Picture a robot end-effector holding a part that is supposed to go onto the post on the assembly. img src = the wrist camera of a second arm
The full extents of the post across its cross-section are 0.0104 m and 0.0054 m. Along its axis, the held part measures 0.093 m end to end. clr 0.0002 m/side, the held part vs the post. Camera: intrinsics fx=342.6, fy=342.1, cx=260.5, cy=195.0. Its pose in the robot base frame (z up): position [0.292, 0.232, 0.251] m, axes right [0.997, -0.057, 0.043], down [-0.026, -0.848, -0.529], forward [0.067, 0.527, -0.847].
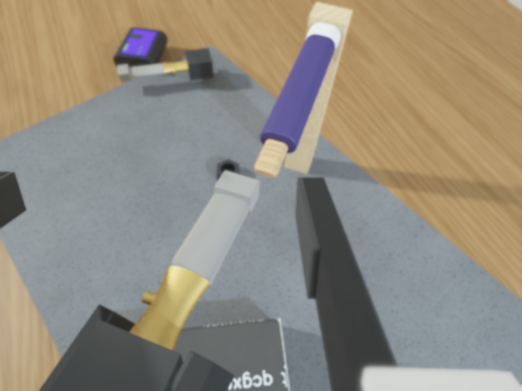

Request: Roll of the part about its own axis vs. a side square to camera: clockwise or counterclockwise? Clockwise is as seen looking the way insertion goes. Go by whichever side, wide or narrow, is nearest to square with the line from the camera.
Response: Counterclockwise
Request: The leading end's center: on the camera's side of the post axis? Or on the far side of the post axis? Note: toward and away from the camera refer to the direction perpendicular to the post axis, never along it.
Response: Camera's side
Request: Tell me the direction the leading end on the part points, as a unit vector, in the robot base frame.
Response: [0.39, 0.90, -0.20]
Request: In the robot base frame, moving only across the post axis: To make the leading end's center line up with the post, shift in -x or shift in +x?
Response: +x
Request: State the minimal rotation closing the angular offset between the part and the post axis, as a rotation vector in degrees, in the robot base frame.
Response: [11, -4, 1]
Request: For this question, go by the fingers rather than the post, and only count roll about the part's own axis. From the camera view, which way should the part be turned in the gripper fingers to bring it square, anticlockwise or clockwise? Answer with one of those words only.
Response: anticlockwise
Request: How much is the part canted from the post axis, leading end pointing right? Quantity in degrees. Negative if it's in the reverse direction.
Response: 3.2
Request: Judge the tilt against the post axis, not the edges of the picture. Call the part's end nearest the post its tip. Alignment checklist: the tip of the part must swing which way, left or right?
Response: left
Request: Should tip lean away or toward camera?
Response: toward
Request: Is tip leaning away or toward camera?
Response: away
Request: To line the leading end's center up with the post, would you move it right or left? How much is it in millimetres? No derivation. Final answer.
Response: 6.7 mm right
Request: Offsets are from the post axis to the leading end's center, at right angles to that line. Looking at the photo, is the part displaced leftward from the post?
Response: Yes
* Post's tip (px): (264, 173)
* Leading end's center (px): (241, 184)
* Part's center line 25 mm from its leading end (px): (215, 230)
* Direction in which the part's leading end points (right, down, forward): [0.33, -0.67, 0.67]
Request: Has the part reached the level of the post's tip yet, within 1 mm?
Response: No
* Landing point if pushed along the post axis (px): (252, 162)
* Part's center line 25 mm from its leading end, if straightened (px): (216, 238)
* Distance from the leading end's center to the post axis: 7.6 mm
